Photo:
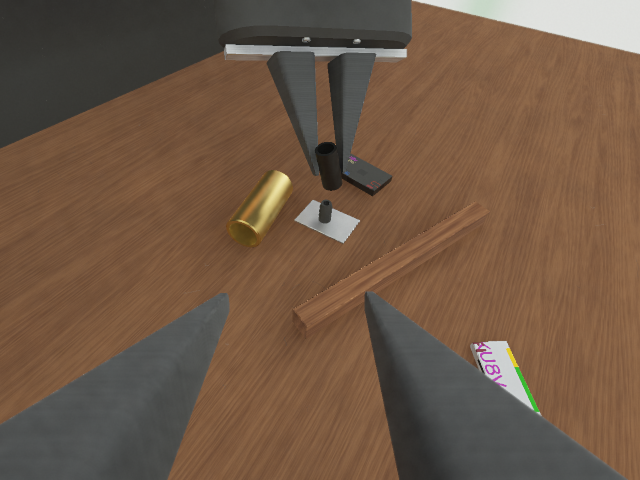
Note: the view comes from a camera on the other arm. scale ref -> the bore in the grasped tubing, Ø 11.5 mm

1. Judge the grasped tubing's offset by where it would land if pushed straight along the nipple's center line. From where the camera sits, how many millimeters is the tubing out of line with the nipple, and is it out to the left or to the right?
2.9 mm, to the right

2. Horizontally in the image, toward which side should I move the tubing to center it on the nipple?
The left.

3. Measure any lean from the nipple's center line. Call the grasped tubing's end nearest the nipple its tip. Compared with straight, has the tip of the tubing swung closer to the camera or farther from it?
farther

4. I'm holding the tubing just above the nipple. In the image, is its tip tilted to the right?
Yes

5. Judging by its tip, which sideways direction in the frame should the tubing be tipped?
Left

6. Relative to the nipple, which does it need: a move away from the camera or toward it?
away
